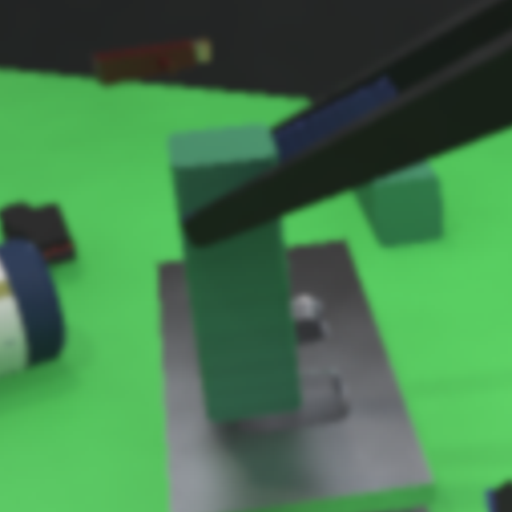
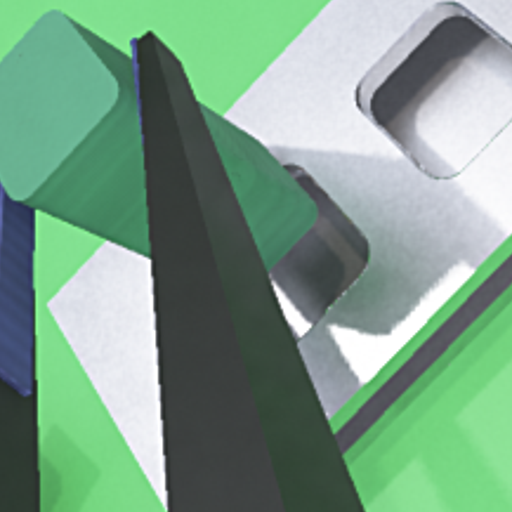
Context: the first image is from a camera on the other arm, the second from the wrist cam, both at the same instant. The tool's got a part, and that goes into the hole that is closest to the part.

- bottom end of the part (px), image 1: [251, 393]
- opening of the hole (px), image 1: [291, 400]
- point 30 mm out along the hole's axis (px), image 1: [273, 245]
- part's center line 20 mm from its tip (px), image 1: [238, 291]
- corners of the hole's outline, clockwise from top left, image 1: [234, 382], [336, 368], [351, 419], [242, 434]
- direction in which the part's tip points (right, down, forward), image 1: [0.05, 0.87, 0.50]
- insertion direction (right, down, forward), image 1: [0.05, 0.87, 0.50]
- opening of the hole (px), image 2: [283, 254]
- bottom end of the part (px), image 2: [244, 215]
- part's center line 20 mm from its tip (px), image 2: [166, 172]
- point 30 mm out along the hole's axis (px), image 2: [162, 190]
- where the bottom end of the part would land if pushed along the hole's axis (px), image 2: [253, 220]
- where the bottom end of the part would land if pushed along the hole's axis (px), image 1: [253, 405]

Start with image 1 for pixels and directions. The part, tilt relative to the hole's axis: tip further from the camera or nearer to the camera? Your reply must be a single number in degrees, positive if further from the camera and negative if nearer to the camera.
0

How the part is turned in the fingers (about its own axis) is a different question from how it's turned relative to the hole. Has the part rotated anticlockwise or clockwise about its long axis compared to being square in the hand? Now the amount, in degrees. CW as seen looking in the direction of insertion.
13° anticlockwise

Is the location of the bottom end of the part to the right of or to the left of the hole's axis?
left

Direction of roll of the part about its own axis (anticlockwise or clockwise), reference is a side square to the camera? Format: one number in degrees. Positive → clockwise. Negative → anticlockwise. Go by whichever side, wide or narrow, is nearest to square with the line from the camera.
-1
